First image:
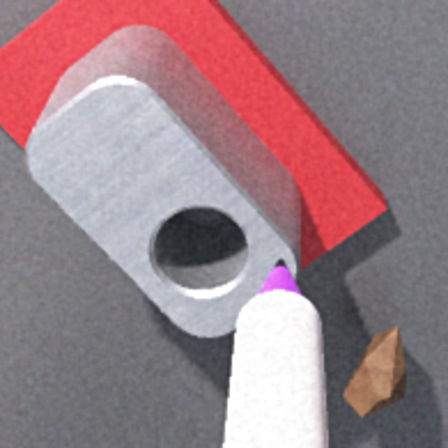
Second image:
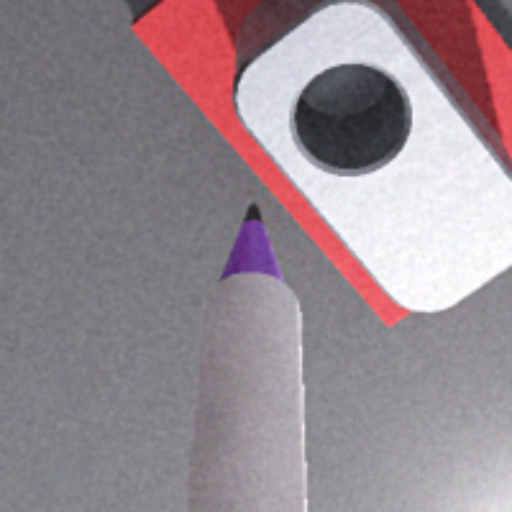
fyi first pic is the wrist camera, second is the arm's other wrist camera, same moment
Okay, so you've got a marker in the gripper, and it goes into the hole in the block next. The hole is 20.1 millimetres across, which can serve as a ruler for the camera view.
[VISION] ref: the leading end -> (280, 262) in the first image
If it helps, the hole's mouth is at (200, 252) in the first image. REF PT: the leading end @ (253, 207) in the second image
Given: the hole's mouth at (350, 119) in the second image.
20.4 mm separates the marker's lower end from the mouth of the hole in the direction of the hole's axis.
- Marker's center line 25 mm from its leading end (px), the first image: (279, 314)
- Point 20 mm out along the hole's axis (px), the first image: (193, 300)
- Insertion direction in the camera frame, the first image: [-0.03, -0.39, 0.92]
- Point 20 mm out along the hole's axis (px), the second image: (357, 157)
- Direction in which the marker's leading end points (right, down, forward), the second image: [-0.02, -0.49, 0.87]
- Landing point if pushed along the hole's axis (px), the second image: (254, 164)
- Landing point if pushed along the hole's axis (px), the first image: (281, 215)
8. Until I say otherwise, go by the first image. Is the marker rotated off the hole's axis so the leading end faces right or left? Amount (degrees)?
1 degree right
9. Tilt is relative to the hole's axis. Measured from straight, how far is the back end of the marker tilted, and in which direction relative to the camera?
7°, toward the camera
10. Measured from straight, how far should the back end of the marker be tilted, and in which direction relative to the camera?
7°, away from the camera
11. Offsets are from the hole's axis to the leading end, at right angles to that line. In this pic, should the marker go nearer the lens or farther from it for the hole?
Farther
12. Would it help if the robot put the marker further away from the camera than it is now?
Yes
